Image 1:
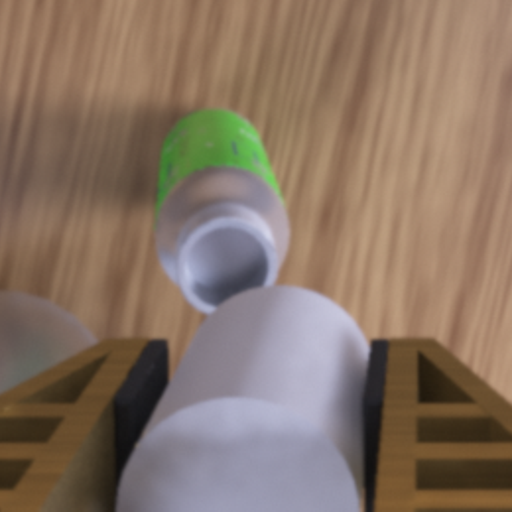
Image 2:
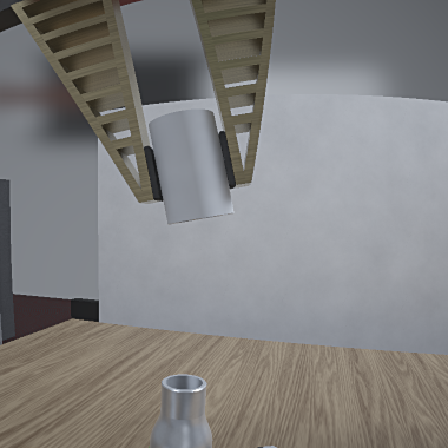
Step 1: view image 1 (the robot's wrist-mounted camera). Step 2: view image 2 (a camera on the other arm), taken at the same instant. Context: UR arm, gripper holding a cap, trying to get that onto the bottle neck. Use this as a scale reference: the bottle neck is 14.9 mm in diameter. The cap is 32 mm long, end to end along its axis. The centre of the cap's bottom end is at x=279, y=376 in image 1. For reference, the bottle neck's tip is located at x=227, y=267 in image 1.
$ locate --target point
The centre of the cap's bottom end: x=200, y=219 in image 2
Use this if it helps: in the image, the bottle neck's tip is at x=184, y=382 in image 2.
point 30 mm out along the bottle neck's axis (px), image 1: x=235, y=328

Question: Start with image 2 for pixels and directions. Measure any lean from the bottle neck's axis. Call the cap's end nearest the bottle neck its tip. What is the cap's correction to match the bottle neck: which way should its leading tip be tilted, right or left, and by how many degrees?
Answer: Left, 11 degrees

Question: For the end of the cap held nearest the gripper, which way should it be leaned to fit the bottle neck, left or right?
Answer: right

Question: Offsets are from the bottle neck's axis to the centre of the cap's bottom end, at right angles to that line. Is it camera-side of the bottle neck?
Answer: No.

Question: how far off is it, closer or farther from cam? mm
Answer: farther, 0.8 mm
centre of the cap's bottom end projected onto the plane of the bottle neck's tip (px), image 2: x=196, y=381
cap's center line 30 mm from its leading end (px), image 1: x=240, y=506
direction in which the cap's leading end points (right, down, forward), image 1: [0.01, -0.11, 0.99]
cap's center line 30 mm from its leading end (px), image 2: x=182, y=124

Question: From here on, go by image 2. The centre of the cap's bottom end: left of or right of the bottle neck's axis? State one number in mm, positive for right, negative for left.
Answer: 4.0

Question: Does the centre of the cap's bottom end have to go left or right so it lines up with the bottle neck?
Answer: left
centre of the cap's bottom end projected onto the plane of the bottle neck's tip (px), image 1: x=253, y=258
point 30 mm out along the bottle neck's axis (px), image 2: x=186, y=291
